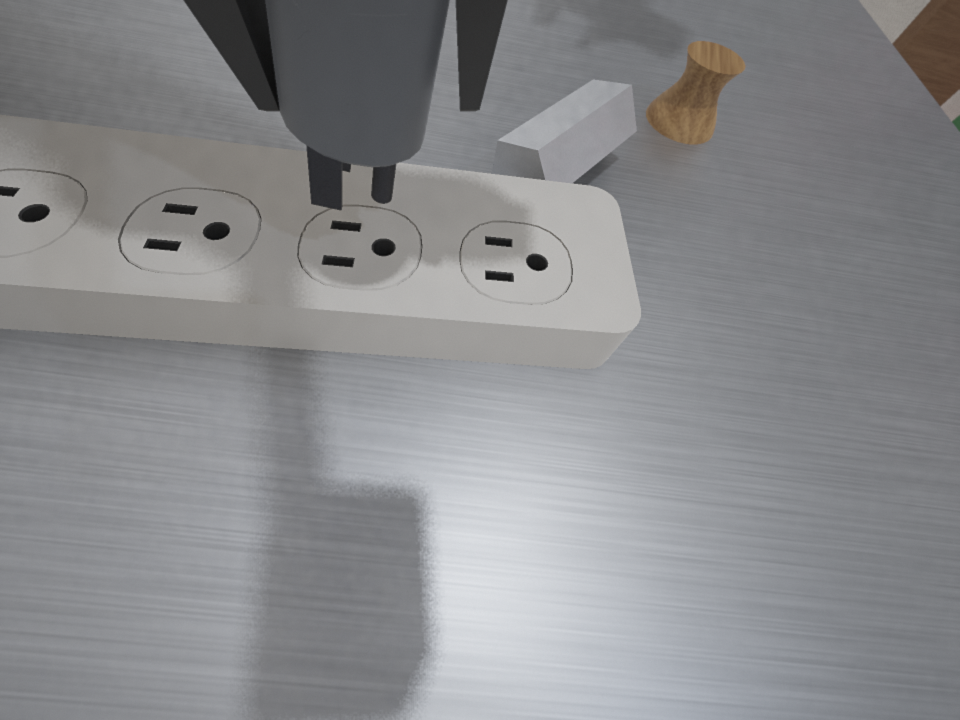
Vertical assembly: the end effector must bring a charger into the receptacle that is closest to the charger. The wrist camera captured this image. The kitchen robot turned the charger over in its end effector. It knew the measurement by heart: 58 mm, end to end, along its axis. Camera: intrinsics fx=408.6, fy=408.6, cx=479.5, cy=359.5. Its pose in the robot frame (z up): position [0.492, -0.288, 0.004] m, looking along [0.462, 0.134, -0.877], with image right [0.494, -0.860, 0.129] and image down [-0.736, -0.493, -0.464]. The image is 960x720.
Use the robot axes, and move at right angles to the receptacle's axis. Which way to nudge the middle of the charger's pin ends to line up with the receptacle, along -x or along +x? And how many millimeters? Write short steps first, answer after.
Move right ≈ -0.7 mm, along [0.70, -0.71, 0.00]
Move farther from the camera ≈ 1.8 mm, along [0.71, 0.70, 0.00]
x: -0.7 × 0.7 + 1.8 × 0.71 = 0.8 mm
So: +x, 0.8 mm
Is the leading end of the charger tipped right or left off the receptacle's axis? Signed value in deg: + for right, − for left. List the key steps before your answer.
Leading end at (355, 192)
30 mm back along its center line: (360, 49)
If it were straight, that would be at (330, 43)
The difference has a component of 28.7 px right
At about 6.19 px/mm, that's 28.7 / 6.19 = 4.6 mm
Its rear end leans asin(4.6 / 30) = 9° that way, so its leading end points left
So: -9
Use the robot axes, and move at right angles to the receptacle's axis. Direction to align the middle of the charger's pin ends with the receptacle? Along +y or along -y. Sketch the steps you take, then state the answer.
Move right ≈ -0.7 mm, along [0.70, -0.71, 0.00]
Move farther from the camera ≈ 1.8 mm, along [0.71, 0.70, 0.00]
y: -0.7 × -0.71 + 1.8 × 0.7 = 1.8 mm
So: +y
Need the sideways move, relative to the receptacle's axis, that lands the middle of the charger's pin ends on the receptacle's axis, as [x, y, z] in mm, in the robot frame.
[0.8, 1.8, 0.0]
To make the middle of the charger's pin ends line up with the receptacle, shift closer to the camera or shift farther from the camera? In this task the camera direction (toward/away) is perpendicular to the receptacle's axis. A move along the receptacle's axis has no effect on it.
farther
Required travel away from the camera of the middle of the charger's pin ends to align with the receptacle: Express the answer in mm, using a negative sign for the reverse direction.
1.8
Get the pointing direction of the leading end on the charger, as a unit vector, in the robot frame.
[-0.08, 0.13, -0.99]
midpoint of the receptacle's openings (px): (361, 245)
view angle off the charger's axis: 49°
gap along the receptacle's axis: 19.0 mm
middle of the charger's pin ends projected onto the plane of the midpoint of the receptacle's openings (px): (365, 249)
